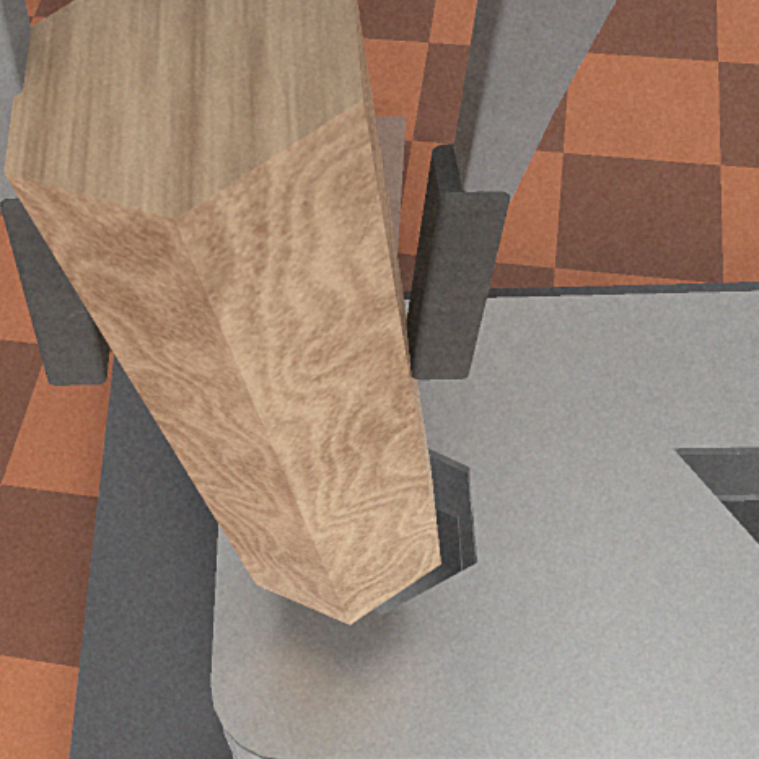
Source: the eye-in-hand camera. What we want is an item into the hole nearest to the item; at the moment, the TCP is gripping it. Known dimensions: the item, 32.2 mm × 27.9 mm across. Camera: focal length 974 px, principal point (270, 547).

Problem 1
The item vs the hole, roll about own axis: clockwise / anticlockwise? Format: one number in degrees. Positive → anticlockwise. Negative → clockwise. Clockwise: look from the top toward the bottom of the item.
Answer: 2
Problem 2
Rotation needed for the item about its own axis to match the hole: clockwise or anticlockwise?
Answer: Clockwise
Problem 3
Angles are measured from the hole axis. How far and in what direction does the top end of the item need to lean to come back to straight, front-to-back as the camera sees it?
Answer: 2° away from the camera
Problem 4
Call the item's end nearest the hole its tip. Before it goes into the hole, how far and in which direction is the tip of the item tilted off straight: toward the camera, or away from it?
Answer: 2° away from the camera
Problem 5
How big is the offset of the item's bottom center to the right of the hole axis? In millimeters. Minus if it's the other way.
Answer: -5.5
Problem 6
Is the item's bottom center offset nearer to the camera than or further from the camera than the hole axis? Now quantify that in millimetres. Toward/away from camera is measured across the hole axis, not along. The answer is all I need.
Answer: 9.4 mm nearer
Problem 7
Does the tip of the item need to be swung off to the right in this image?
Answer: No.
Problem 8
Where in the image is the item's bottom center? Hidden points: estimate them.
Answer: (343, 526)
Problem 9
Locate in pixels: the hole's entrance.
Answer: (379, 514)
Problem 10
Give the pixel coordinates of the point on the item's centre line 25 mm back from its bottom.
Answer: (313, 442)
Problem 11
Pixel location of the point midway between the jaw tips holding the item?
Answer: (258, 358)
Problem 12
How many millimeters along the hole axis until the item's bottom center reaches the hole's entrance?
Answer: 13.3 mm
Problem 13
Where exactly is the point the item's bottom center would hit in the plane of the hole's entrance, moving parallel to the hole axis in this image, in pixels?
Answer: (343, 563)
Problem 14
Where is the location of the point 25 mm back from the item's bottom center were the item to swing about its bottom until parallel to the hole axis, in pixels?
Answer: (345, 436)
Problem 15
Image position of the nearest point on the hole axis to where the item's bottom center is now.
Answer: (382, 474)
